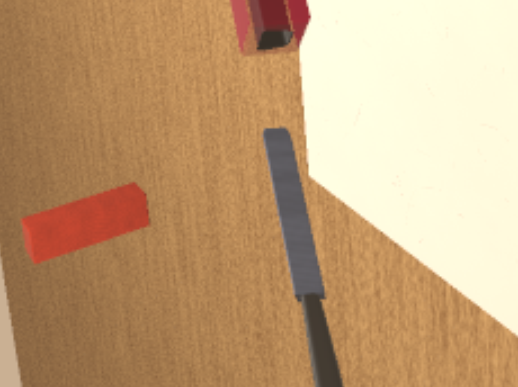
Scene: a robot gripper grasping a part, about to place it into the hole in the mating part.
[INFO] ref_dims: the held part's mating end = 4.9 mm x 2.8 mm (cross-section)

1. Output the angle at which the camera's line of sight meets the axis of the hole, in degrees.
67 degrees
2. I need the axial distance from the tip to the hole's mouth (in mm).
11 mm
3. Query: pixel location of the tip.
(276, 132)
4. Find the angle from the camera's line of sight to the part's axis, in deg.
72 degrees
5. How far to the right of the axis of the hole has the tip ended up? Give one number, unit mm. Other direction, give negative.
-2
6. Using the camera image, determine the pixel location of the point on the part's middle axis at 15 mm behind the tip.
(307, 280)
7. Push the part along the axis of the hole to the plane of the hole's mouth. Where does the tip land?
(257, 40)
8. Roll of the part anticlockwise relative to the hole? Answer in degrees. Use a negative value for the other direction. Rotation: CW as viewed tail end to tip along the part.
+14
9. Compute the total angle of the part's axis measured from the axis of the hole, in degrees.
0 degrees
